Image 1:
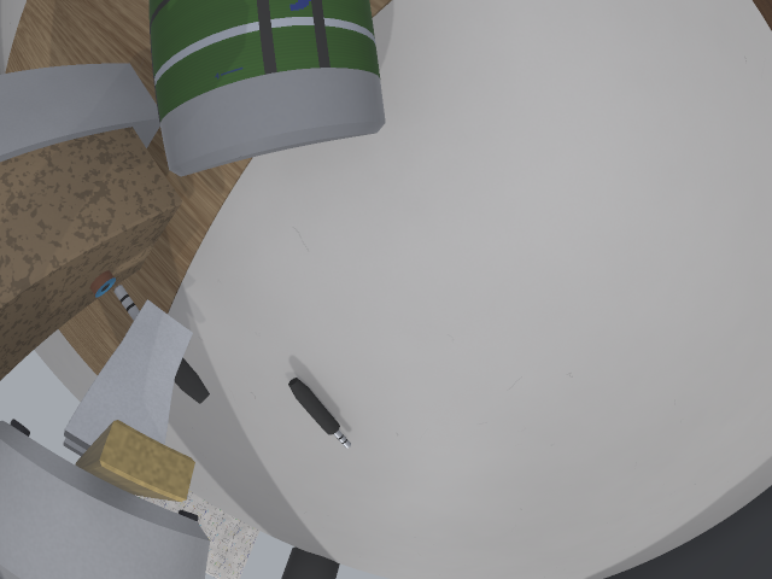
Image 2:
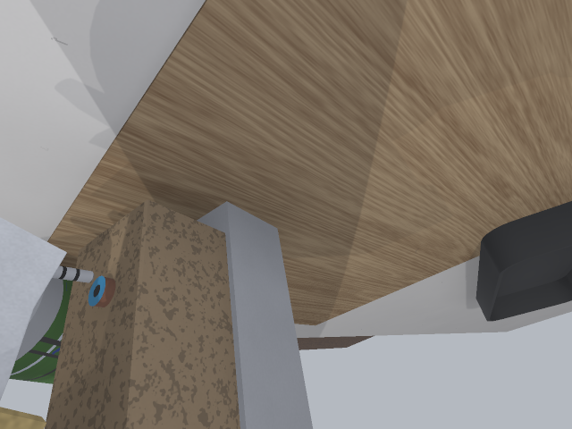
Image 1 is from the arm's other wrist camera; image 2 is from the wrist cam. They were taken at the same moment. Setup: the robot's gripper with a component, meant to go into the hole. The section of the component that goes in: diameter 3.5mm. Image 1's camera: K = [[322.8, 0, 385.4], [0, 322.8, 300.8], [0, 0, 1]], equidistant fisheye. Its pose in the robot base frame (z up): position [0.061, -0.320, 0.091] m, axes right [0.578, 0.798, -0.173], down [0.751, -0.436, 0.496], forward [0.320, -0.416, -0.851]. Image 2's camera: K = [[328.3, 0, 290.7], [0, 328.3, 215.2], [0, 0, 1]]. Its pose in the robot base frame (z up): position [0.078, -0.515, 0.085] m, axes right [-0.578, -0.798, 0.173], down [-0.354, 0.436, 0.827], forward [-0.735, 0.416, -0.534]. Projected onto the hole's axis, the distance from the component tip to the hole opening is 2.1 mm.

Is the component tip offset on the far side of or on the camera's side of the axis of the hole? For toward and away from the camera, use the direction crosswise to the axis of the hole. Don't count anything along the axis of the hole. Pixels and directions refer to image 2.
far side
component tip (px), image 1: (117, 287)
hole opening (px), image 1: (105, 287)
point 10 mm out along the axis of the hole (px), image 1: (123, 312)
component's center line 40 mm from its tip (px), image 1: (192, 385)
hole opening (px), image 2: (96, 290)
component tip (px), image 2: (91, 277)
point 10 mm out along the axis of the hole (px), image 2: (60, 284)
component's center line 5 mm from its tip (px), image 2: (74, 274)
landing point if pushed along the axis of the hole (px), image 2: (99, 278)
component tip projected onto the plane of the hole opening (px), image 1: (113, 282)
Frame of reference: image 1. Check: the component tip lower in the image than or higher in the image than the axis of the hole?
higher
